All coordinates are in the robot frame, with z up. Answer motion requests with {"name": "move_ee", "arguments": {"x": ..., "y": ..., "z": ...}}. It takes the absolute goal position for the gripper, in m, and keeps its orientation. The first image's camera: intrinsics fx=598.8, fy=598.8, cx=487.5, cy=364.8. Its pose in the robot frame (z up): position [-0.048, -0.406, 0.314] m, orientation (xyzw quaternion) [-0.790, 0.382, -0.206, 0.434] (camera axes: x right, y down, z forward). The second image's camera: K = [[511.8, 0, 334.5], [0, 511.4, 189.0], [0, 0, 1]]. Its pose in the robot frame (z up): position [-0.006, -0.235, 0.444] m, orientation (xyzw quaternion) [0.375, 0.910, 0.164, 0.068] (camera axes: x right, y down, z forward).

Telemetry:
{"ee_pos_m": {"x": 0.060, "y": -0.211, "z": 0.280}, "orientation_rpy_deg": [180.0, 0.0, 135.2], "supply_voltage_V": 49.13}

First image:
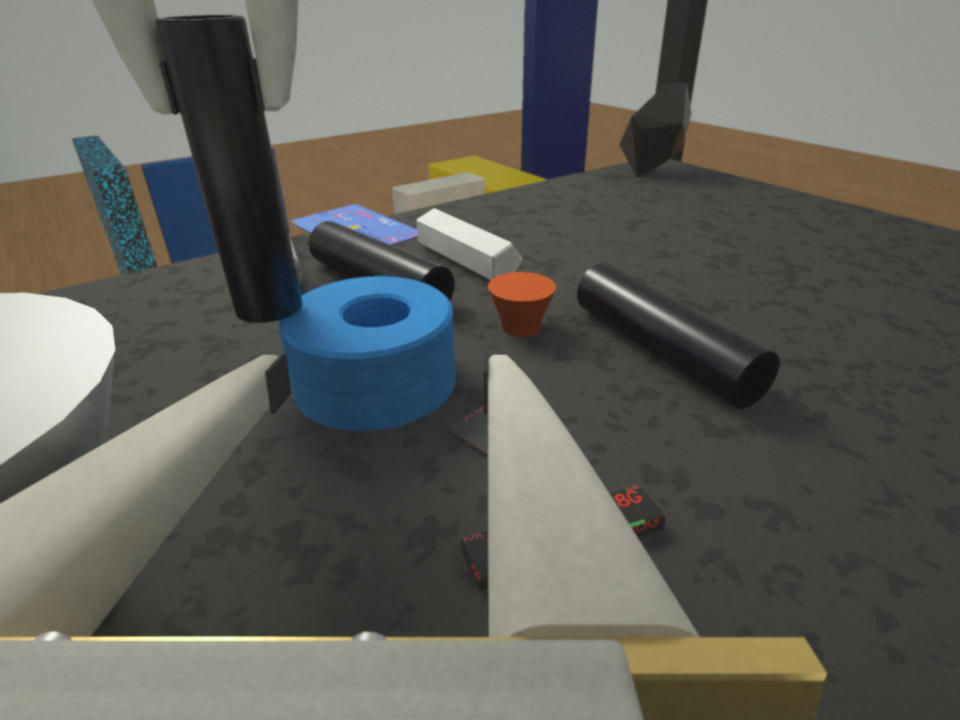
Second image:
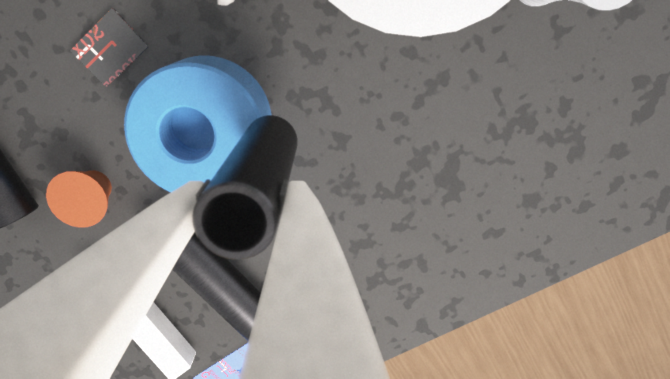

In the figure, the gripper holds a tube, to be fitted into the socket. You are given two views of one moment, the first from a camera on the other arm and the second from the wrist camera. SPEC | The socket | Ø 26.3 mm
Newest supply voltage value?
49.13 V
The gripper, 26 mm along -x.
{"name": "move_ee", "arguments": {"x": 0.034, "y": -0.211, "z": 0.280}}
